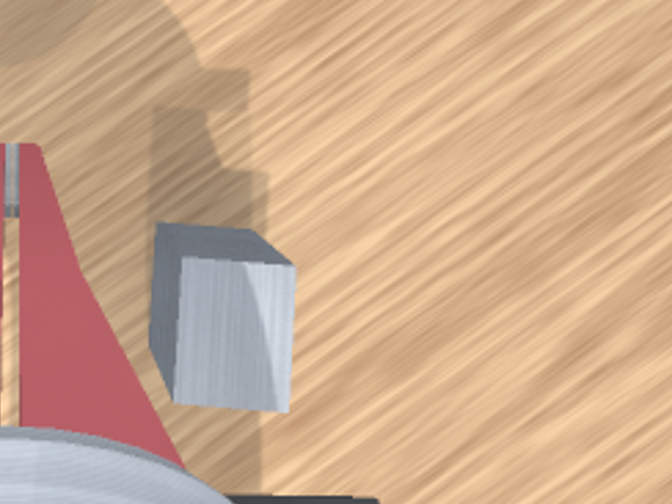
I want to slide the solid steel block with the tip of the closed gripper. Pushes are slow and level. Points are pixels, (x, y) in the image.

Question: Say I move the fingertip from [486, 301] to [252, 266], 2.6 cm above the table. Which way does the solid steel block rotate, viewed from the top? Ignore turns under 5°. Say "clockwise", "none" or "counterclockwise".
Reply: counterclockwise
